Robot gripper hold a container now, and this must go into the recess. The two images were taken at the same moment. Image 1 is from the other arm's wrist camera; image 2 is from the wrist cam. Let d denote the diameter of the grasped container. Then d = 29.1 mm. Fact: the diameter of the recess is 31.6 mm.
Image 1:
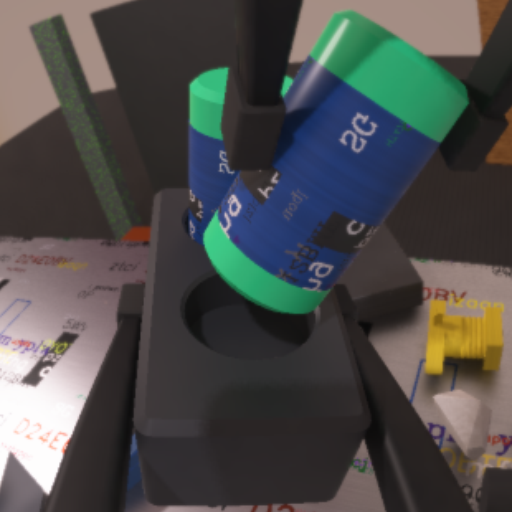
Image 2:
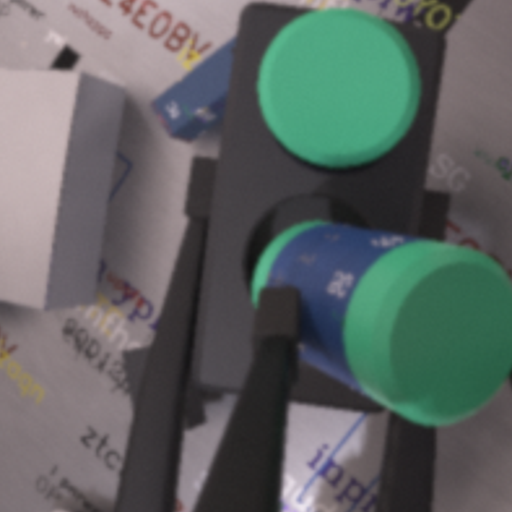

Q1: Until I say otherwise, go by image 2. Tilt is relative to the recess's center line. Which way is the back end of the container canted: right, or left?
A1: It's canted right.
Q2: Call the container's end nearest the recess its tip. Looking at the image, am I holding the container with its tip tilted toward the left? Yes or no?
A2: Yes
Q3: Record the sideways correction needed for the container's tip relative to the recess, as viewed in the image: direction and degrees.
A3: Right, 26°
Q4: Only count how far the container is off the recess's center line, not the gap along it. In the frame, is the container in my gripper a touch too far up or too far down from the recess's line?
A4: down
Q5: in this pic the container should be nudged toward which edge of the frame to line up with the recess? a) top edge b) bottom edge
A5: a
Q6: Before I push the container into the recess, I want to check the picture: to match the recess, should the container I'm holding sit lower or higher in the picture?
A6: higher
